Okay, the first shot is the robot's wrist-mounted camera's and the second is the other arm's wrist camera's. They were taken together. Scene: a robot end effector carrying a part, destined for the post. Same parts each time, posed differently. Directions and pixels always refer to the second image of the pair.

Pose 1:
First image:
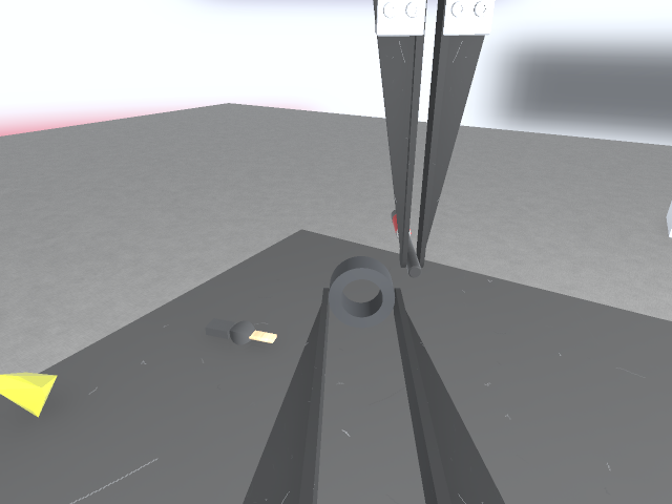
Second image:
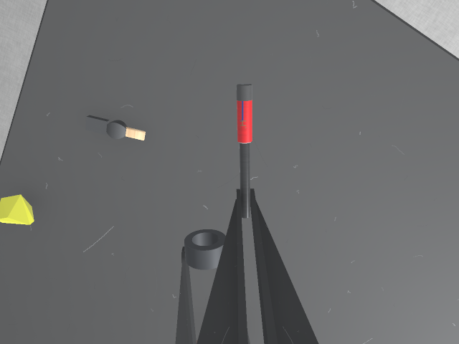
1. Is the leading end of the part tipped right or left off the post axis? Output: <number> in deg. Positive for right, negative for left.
0

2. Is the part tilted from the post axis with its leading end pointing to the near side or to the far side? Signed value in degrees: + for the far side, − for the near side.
4
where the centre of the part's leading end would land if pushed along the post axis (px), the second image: (204, 218)

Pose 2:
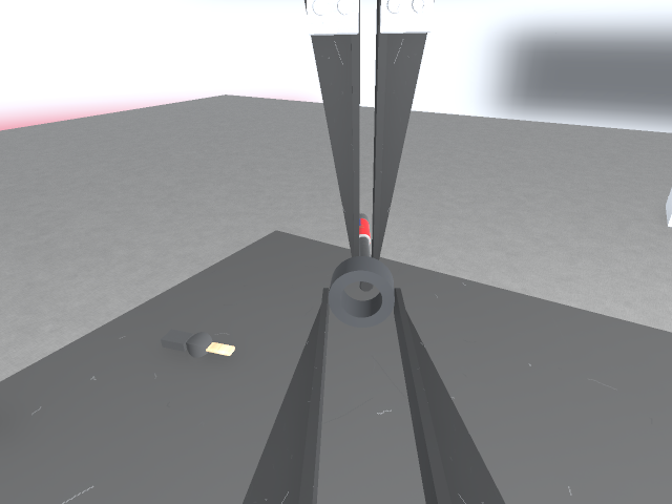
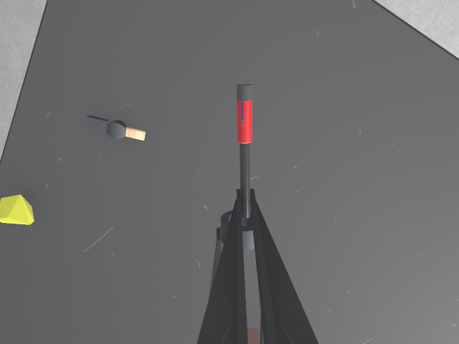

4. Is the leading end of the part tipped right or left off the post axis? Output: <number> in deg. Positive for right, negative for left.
3

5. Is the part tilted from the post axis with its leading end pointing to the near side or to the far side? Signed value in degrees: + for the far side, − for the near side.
0
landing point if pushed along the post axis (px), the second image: (242, 217)

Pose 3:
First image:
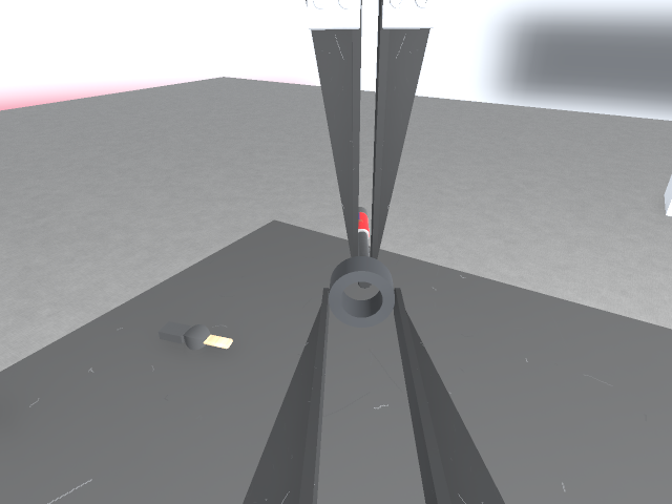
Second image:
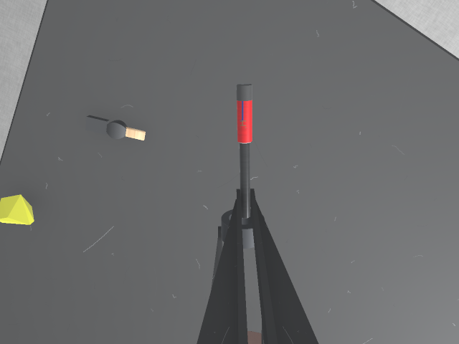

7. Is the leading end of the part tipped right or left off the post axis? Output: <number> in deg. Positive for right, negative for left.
1

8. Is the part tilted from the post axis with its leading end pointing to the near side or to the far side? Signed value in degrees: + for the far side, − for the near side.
1
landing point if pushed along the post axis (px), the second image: (242, 216)

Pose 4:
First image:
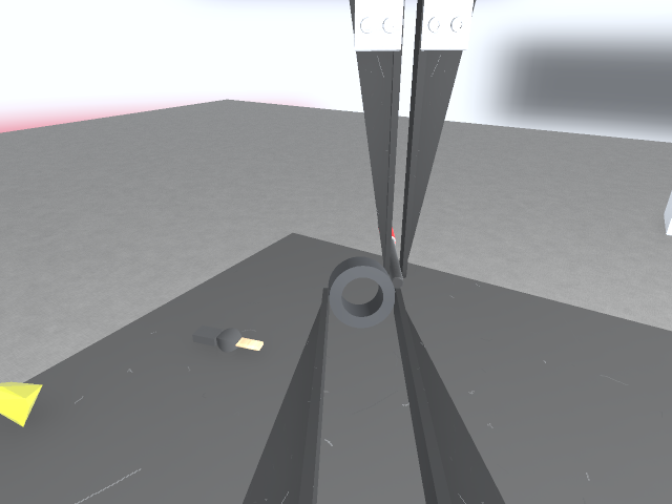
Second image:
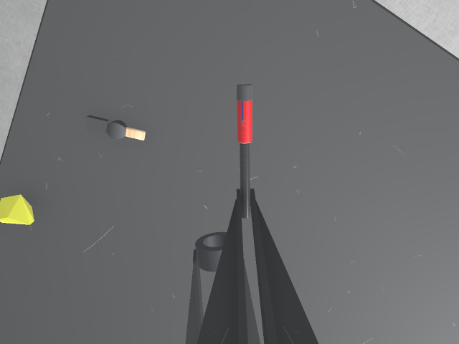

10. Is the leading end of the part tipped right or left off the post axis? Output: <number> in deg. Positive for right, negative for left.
-4

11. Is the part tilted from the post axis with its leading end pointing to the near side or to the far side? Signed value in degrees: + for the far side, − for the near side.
9
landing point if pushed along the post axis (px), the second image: (215, 221)

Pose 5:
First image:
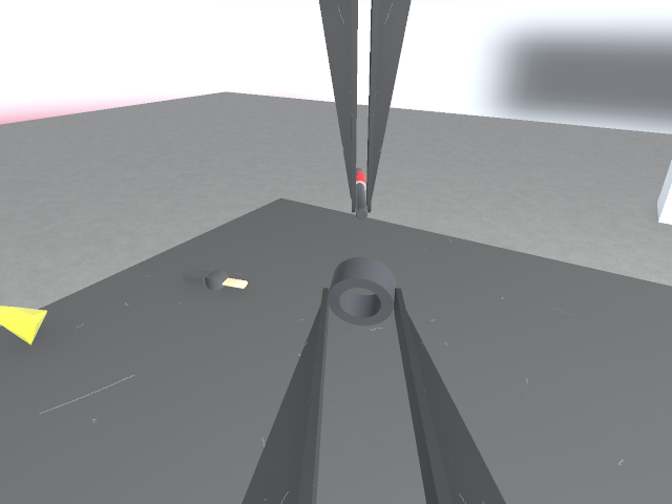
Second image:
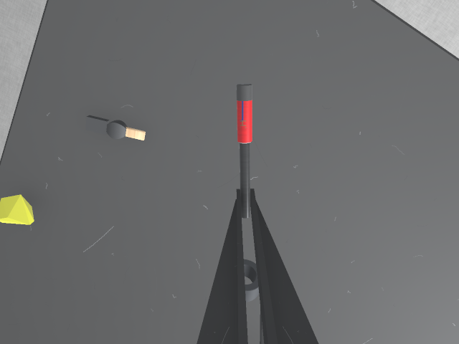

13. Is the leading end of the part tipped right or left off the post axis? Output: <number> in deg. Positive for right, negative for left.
9

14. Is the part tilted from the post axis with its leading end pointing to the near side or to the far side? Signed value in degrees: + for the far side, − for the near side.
-14
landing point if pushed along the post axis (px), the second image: (244, 208)
